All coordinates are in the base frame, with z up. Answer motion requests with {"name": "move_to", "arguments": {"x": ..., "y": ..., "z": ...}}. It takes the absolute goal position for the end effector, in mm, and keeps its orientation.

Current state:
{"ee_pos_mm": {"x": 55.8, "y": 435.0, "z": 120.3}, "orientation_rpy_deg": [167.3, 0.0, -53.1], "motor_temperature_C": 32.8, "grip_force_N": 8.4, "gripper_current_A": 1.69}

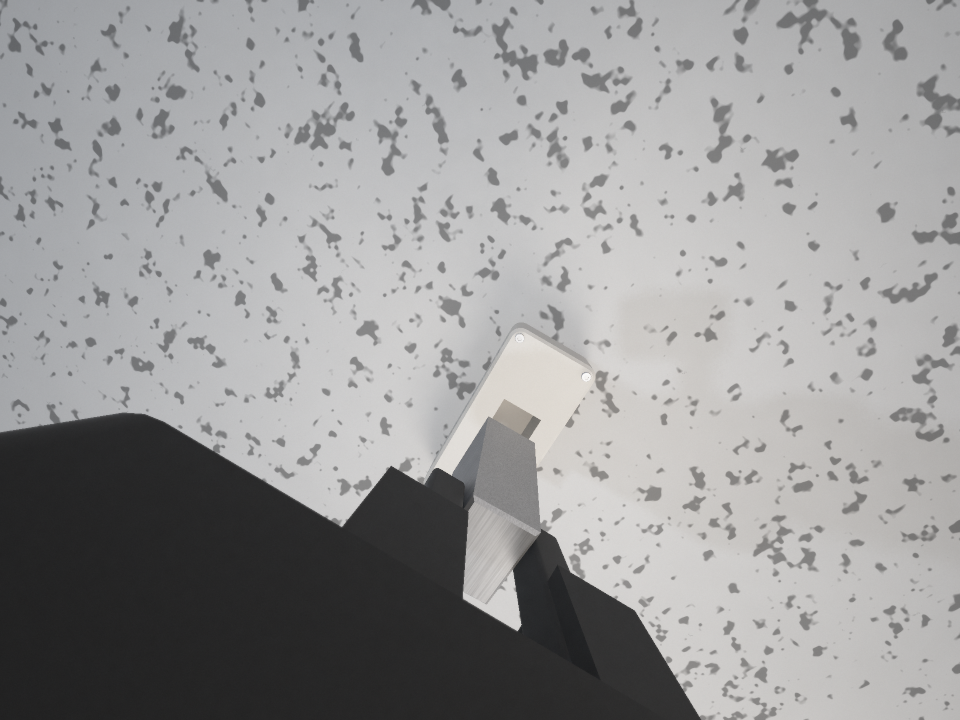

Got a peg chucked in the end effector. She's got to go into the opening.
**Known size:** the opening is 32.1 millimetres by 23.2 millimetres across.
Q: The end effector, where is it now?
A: {"x": 55.8, "y": 435.0, "z": 120.3}
